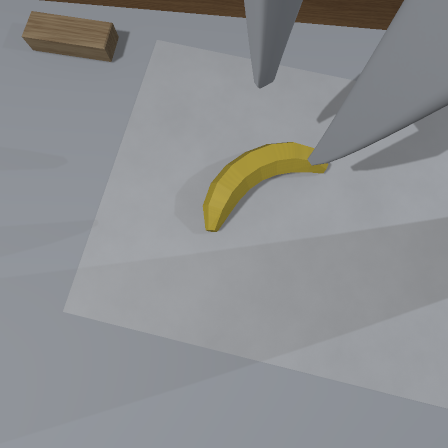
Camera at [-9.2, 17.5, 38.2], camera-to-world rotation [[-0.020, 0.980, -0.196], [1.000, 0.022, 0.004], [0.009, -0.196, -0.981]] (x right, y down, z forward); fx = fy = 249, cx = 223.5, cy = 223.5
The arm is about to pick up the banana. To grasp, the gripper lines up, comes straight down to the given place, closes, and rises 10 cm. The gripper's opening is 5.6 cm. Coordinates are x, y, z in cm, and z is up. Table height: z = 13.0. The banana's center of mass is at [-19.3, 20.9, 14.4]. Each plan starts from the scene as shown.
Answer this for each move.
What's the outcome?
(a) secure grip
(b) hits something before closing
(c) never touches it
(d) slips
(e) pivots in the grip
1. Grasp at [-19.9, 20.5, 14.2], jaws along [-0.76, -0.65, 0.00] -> a
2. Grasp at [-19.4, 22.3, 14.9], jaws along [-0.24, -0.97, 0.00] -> b
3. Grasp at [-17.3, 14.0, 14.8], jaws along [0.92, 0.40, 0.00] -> c
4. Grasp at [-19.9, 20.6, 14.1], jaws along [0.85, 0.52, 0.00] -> a
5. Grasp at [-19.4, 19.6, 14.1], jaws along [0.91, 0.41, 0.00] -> a
